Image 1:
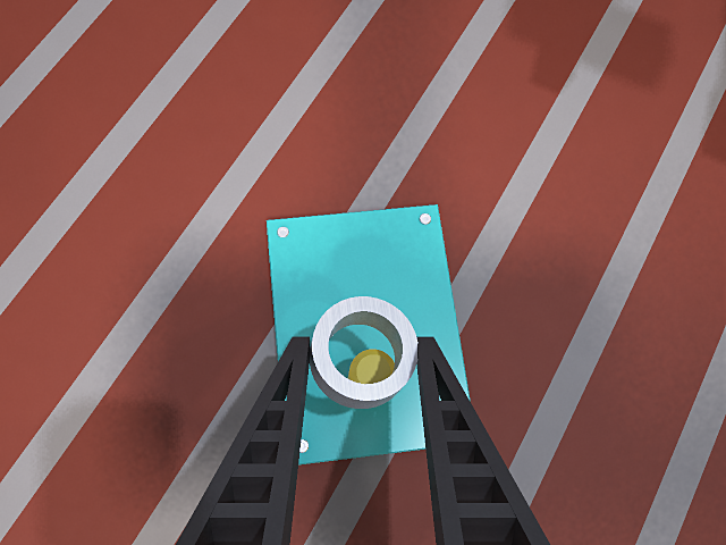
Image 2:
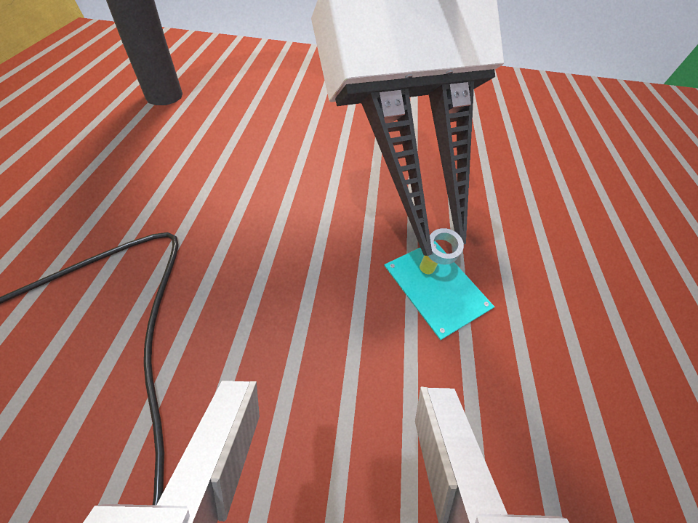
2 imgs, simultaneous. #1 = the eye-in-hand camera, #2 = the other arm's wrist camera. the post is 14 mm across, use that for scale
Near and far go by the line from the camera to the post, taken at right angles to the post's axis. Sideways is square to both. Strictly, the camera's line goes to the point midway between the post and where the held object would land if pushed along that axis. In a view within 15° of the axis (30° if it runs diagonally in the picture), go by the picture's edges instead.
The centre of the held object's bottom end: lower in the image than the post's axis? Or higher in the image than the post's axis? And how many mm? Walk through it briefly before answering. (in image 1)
Lower end at (359, 358), post at (373, 371)
Gap along the axis ≈ 8.3 mm
Pushed straight on, it lands at (358, 362)
Its miss has a component of 8.6 px up in the image
Scale that way ≈ 3.44 px/mm
Offset = 8.6 / 3.44 = 2.5 mm
Answer: Higher, 2.5 mm
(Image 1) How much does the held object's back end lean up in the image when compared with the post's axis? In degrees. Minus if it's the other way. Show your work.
Lower end at (359, 358)
10 mm back along its center line: (365, 348)
If it were straight, that would be at (361, 351)
The difference has a component of 3.9 px up in the image
At about 3.75 px/mm, that's 3.9 / 3.75 = 1.0 mm
Its back end leans asin(1.0 / 10) = 6° that way, so its lower end points down in the image
Answer: 6
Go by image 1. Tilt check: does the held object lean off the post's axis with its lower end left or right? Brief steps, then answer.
Lower end at (359, 358)
10 mm back along its center line: (365, 348)
If it were straight, that would be at (361, 351)
The difference has a component of 3.5 px right
At about 3.78 px/mm, that's 3.5 / 3.78 = 0.9 mm
Its back end leans asin(0.9 / 10) = 5° that way, so its lower end points left
Answer: Left
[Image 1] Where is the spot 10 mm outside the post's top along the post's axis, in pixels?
(376, 366)
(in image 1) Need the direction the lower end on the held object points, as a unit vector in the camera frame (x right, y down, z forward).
[-0.14, 0.39, 0.91]
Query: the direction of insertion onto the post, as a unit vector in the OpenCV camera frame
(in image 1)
[-0.05, 0.29, 0.95]
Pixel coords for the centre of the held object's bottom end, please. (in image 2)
(442, 249)
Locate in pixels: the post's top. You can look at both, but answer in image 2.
(433, 254)
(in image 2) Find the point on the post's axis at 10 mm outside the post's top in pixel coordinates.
(436, 247)
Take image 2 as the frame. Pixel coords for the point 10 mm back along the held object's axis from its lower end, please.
(445, 243)
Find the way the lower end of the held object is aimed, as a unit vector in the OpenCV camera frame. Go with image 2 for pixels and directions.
[-0.01, 0.45, 0.89]
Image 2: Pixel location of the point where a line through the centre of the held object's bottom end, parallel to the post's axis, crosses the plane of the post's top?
(439, 255)
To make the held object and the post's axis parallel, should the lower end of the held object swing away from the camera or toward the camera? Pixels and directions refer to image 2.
Toward
